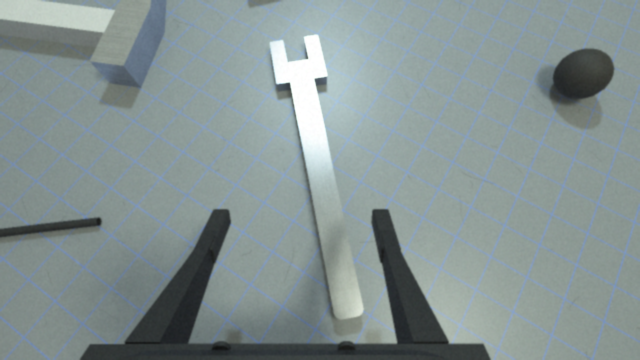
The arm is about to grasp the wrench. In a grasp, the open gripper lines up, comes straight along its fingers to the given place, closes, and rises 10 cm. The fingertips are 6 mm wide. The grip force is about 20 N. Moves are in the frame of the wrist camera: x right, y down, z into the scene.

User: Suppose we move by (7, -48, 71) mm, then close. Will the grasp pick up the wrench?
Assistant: Yes.
